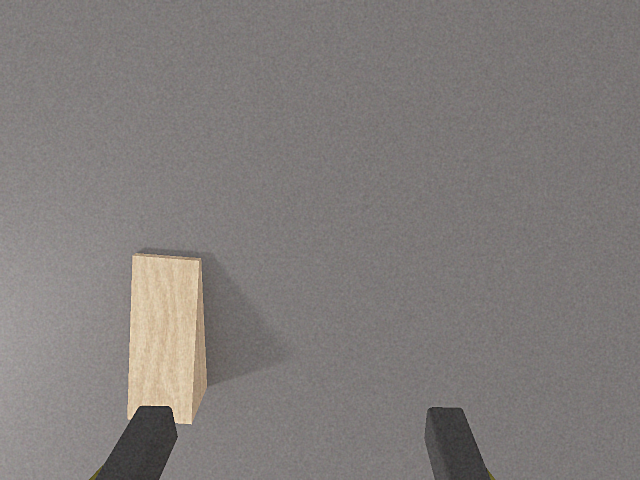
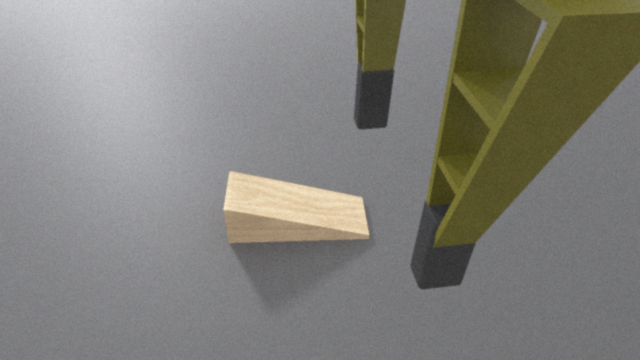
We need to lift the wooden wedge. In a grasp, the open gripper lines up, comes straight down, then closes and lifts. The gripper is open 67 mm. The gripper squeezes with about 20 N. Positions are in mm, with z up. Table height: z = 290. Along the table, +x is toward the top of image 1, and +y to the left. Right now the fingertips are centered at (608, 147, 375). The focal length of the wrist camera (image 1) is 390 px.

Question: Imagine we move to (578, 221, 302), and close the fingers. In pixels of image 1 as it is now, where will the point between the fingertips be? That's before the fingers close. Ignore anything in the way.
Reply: (156, 342)

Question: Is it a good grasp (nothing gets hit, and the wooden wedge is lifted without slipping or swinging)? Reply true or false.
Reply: true

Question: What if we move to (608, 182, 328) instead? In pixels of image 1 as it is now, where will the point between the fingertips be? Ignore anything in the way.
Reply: (216, 321)

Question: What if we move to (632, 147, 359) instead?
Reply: (301, 312)

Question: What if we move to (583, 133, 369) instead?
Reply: (346, 470)

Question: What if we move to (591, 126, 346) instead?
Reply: (365, 394)

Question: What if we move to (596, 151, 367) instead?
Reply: (286, 428)

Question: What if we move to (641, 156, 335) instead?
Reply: (277, 250)
